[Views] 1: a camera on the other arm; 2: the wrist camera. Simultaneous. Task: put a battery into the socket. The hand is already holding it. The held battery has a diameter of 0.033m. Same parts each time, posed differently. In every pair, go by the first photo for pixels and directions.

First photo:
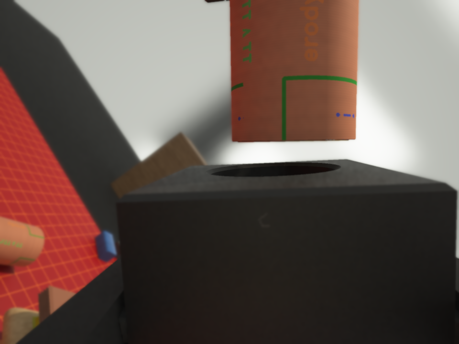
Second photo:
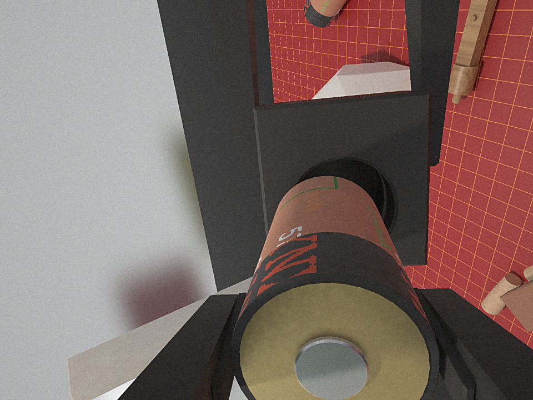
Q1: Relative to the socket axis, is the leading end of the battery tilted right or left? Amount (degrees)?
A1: Left, 2°
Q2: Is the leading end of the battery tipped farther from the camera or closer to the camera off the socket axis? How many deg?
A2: Closer, 1°
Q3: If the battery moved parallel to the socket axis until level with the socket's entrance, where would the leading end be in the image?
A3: (292, 166)
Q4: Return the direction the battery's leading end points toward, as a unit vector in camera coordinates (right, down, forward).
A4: [0.02, 1.00, 0.09]

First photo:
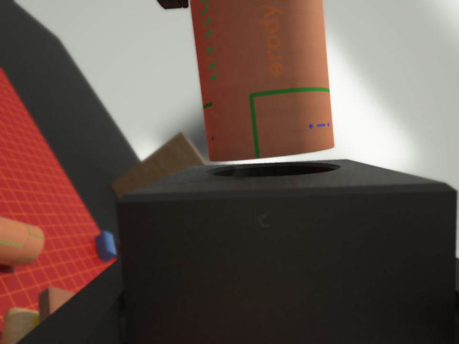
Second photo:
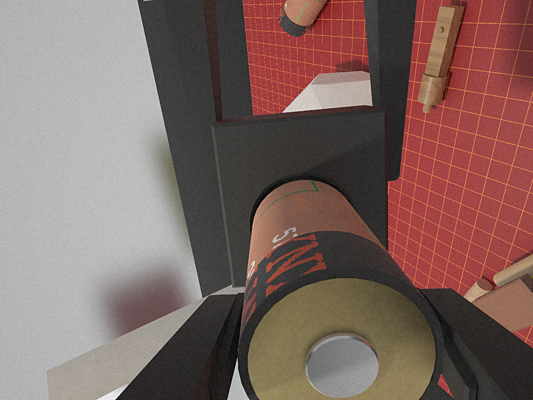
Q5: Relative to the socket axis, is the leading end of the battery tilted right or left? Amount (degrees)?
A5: Right, 4°
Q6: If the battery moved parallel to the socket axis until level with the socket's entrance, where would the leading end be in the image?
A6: (271, 168)
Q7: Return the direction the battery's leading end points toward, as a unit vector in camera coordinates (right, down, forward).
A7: [0.12, 0.99, 0.10]
